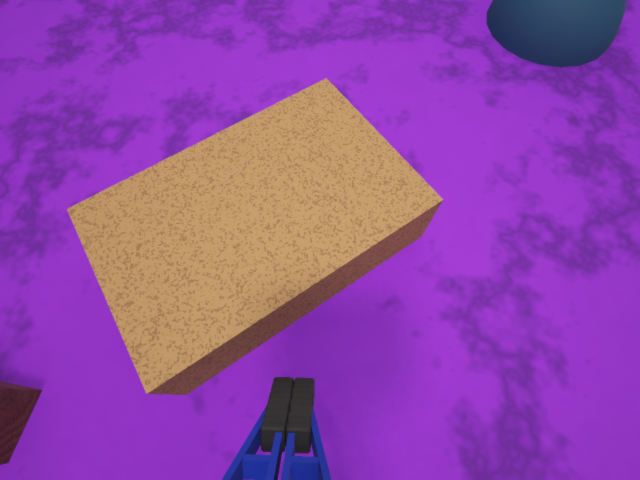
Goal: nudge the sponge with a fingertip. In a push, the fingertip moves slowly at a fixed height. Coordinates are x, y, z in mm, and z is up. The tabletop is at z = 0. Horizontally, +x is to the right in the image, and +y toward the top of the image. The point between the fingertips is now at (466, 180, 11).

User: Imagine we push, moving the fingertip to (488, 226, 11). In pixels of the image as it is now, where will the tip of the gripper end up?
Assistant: (356, 251)

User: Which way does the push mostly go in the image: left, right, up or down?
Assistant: up

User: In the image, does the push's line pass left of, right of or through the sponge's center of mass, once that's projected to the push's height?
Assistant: Right of it

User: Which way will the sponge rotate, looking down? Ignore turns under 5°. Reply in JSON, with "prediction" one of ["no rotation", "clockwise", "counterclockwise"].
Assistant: {"prediction": "counterclockwise"}

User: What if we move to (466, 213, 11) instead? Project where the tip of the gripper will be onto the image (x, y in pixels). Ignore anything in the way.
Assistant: (297, 285)
